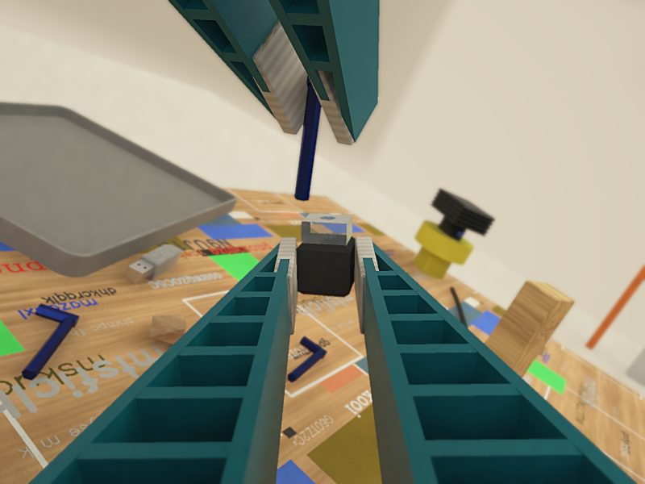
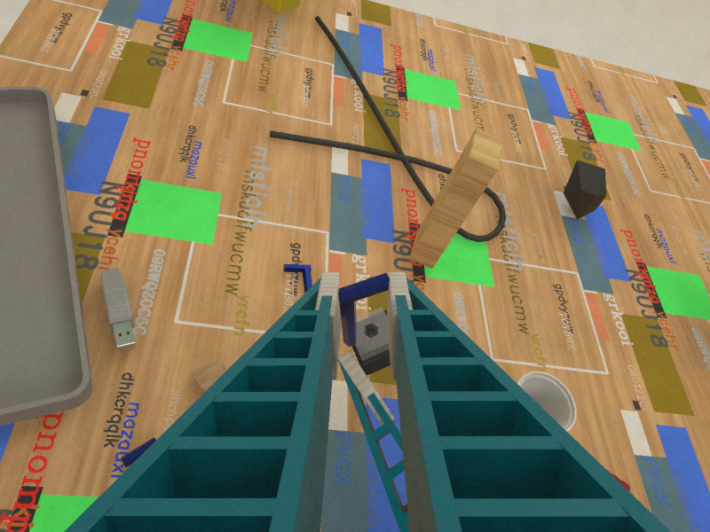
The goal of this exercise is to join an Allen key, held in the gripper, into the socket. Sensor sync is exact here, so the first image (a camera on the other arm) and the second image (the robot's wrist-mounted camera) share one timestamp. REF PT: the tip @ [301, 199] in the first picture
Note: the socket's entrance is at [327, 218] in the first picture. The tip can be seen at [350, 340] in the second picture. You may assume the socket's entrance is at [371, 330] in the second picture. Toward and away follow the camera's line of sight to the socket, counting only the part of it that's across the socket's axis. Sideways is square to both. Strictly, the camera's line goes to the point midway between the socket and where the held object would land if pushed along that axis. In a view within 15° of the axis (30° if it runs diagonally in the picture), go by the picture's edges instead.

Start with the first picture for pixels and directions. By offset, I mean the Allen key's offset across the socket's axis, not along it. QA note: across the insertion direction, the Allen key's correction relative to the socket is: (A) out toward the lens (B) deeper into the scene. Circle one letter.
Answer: B
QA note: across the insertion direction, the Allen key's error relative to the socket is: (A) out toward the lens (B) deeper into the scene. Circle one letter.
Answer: A
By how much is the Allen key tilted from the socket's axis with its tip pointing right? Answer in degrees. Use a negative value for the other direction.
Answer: -7.3
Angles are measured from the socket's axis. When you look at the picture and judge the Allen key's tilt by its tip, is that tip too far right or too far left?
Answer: The tip is too far left.
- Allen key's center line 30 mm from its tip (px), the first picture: [314, 101]
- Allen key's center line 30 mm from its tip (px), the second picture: [347, 303]
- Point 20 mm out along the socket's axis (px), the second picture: [364, 310]
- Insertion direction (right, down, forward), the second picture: [0.14, 0.43, 0.89]
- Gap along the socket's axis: 6.0 mm
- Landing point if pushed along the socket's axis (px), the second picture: [352, 345]
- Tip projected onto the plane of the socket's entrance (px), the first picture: [301, 218]
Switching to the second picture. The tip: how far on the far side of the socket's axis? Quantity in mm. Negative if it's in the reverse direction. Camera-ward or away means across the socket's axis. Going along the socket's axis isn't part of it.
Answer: -2.6
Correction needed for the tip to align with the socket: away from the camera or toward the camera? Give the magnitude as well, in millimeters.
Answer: Away, 2.6 mm
